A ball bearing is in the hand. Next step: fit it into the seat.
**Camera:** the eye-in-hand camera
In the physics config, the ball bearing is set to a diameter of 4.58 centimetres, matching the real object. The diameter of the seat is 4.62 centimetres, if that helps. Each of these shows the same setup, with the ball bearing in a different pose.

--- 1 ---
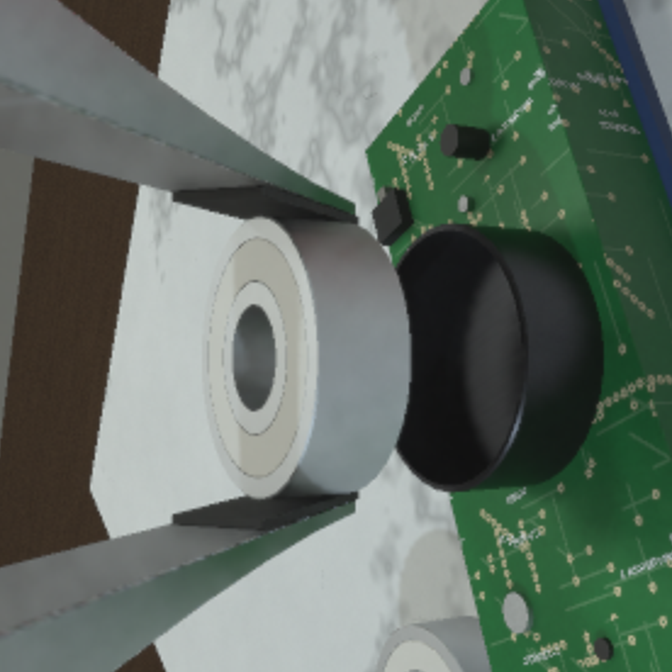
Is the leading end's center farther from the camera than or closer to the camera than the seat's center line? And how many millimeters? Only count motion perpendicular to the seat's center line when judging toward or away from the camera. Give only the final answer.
0.0 mm
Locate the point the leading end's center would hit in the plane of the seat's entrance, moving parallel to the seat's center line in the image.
(442, 357)
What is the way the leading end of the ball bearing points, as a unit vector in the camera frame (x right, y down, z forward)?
[0.84, 0.00, 0.54]
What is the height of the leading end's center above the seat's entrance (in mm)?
21.3

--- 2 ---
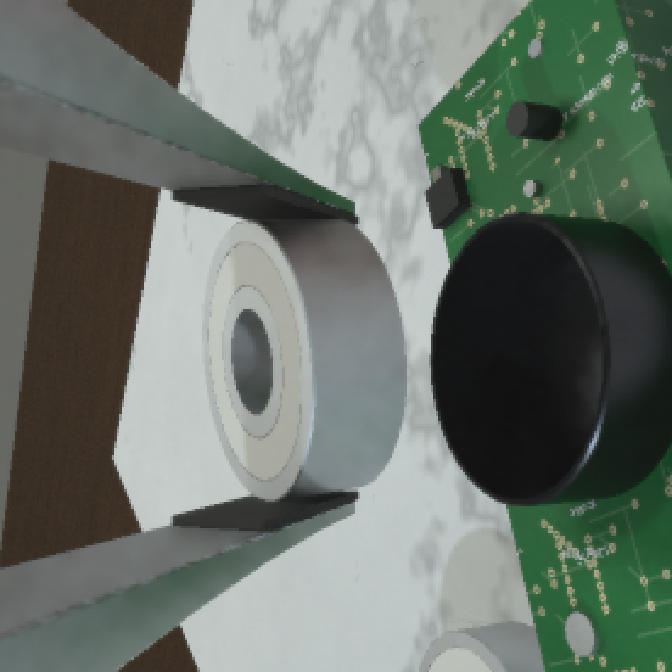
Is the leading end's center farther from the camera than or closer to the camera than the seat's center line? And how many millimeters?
18.5 mm farther
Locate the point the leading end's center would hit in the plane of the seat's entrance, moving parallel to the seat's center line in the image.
(446, 353)
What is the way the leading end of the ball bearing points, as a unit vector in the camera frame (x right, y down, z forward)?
[0.86, -0.08, 0.51]
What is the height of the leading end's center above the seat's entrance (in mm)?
22.2

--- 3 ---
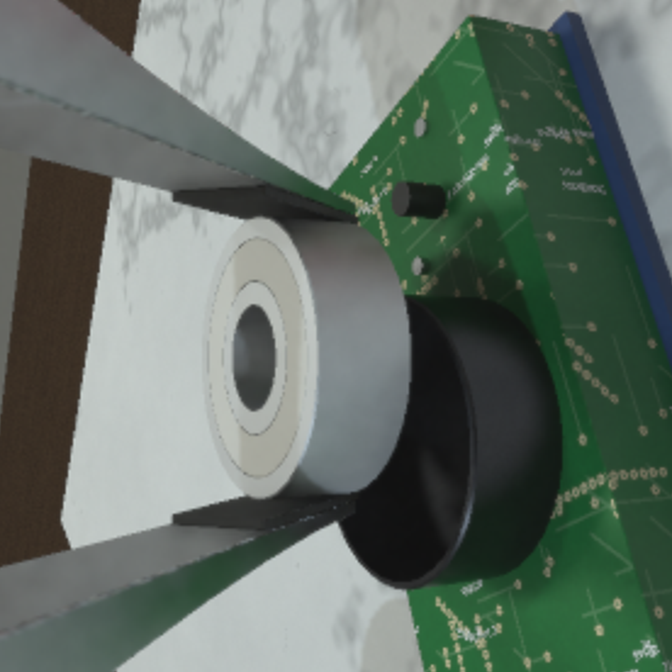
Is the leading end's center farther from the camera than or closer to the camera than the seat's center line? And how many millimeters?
7.8 mm farther
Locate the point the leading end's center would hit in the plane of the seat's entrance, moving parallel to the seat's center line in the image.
(363, 357)
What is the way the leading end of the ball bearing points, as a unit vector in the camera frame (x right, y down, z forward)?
[0.84, 0.00, 0.54]
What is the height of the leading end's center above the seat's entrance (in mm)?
4.9

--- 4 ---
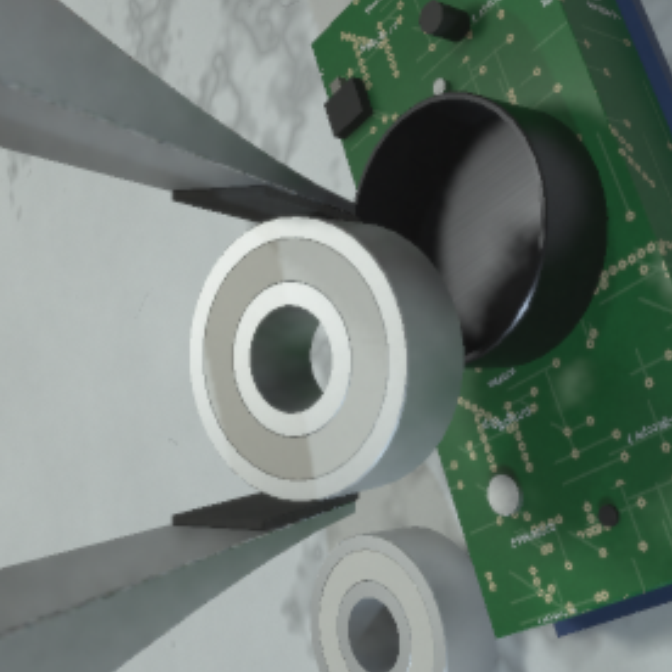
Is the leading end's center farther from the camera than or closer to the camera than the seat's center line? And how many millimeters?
5.3 mm farther
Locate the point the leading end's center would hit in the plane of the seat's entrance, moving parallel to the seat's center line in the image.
(409, 356)
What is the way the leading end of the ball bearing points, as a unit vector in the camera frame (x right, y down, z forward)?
[0.56, -0.03, 0.83]
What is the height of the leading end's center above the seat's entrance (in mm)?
14.3

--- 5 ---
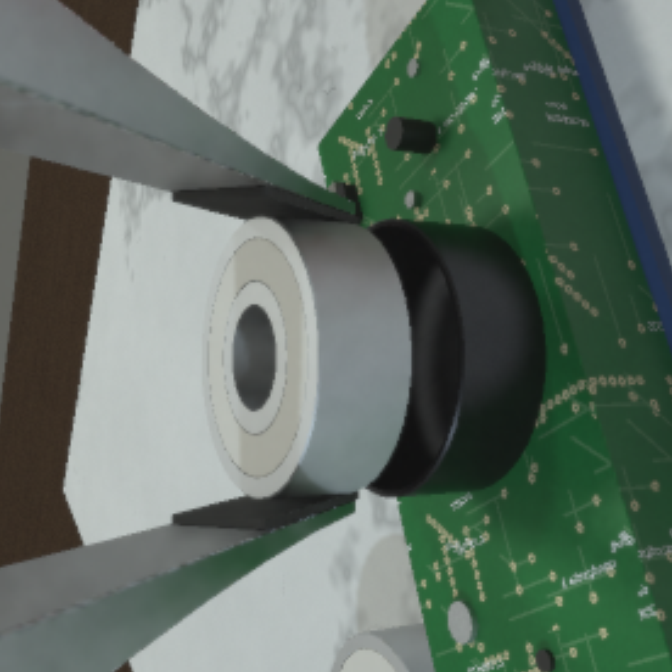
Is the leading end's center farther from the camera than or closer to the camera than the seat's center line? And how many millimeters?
0.1 mm closer
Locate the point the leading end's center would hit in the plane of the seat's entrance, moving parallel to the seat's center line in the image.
(382, 358)
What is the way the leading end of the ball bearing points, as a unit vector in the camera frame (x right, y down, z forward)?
[0.84, 0.00, 0.54]
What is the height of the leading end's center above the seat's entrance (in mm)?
8.7

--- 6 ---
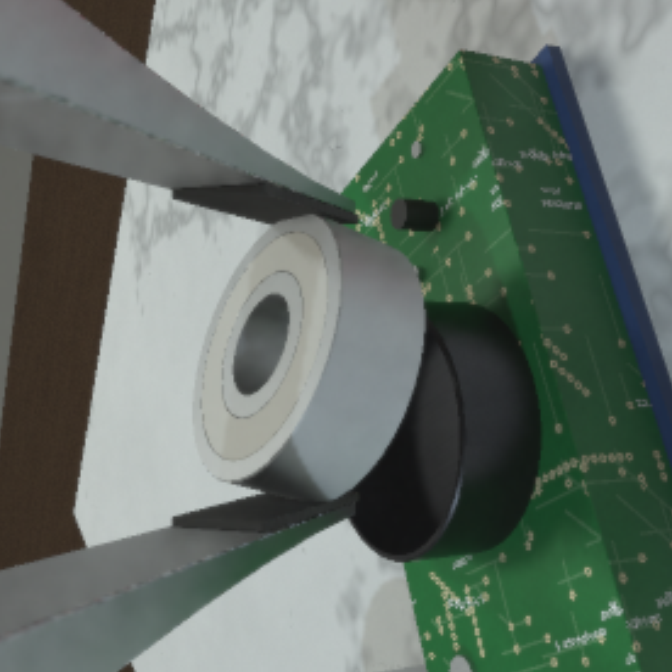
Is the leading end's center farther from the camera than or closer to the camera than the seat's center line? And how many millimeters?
10.6 mm closer
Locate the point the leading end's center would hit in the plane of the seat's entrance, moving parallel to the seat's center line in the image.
(417, 370)
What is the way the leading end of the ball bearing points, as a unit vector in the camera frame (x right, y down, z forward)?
[0.78, 0.29, 0.55]
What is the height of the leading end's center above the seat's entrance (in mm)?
15.7

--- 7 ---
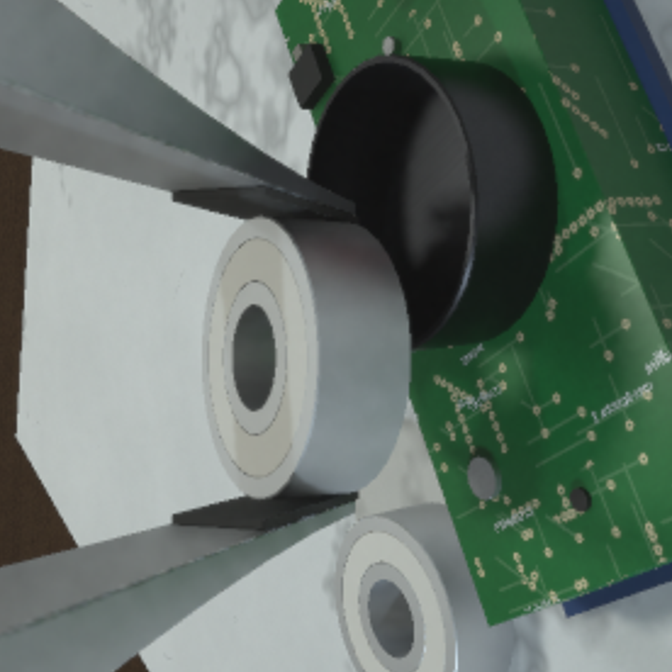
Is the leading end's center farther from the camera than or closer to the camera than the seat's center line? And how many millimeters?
8.0 mm farther
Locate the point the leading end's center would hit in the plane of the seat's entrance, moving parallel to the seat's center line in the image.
(364, 354)
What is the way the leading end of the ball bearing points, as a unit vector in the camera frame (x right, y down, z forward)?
[0.84, 0.00, 0.54]
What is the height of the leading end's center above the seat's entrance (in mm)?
5.4

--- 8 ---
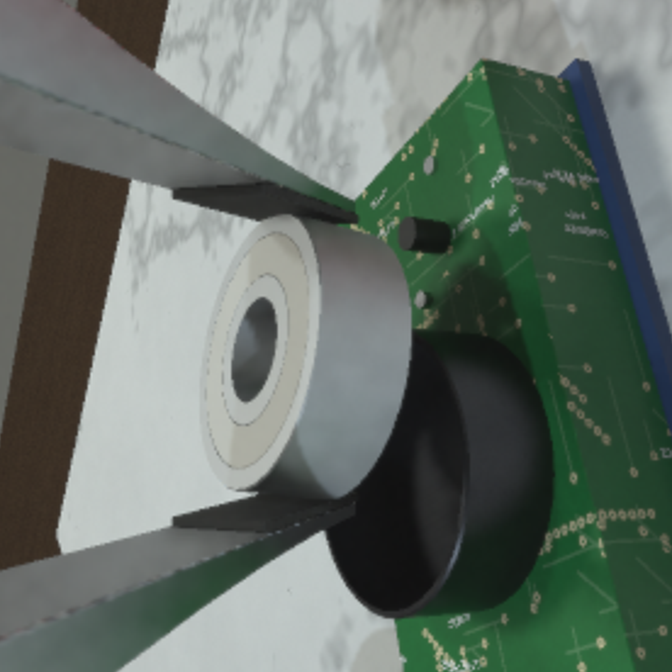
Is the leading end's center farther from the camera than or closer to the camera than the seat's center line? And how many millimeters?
5.1 mm farther
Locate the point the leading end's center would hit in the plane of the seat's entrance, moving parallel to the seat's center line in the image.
(371, 367)
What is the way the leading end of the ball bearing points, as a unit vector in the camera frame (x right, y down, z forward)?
[0.84, 0.17, 0.52]
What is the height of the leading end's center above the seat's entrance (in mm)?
6.6
